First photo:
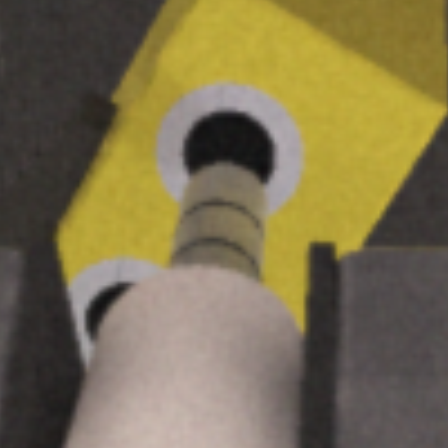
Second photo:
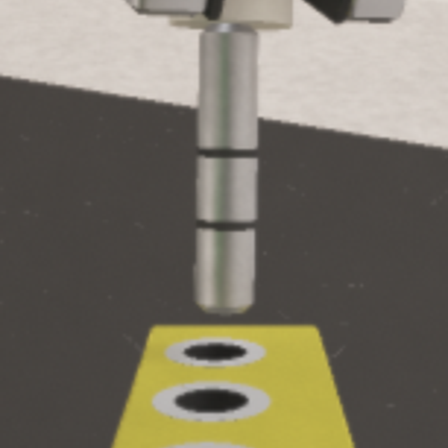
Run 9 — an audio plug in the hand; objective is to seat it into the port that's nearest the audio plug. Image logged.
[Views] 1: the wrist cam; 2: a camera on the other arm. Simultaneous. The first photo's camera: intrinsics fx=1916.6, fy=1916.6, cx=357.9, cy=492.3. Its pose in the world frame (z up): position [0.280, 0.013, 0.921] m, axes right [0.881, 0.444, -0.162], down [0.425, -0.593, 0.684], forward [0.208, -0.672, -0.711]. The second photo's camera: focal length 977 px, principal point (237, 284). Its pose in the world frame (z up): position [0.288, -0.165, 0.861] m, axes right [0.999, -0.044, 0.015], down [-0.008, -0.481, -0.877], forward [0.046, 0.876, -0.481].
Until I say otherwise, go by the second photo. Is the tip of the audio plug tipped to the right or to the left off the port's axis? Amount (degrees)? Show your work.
Tip at (223, 310)
30 mm back along its center line: (230, 25)
If it were straight, that would be at (223, 24)
The difference has a component of 6.7 px to the right
At about 9.73 px/mm, that's 6.7 / 9.73 = 0.7 mm
Its back end leans asin(0.7 / 30) = 1° that way, so its tip points to the left
Answer: left, 1°
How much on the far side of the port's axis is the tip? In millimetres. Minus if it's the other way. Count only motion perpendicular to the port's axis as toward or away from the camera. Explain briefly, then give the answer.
The second photo: tip at (223, 310), port at (215, 352)
The first photo: tip at (225, 201), port at (229, 155)
Let g be the gap along the axis, d the offset away from the second photo's camera, and s the offset to the right in the second photo
s ≈ 1.0 mm
In the second photo it looks 4.6 mm out along the axis: 0.96 g + 0.28 d = 4.6
In the first photo it looks 3.3 mm out along the axis: 0.34 g - 0.91 d + 0.22 s = 3.3
Solving: g = 5.2 mm, d = -1.4 mm
Answer: -1.4
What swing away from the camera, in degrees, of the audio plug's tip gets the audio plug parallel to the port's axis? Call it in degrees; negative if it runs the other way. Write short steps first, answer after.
If it were straight, the audio plug would be seen about 76° from end-on
It's seen about 79° from end-on
Its back end leans 79 - 76 = 3° further from the camera, so its tip points nearer to the camera
Answer: 3
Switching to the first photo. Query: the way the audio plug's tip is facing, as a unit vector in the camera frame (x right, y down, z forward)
[-0.01, -0.46, 0.89]
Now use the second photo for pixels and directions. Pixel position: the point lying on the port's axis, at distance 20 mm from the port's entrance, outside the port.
(214, 172)
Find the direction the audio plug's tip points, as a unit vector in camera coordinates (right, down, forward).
[-0.02, 0.99, 0.17]
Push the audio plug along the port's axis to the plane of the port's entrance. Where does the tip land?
(223, 355)
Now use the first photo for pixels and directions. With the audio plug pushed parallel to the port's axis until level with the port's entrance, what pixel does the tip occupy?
(231, 177)
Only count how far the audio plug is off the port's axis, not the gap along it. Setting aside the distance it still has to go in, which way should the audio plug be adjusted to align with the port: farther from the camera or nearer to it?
Nearer
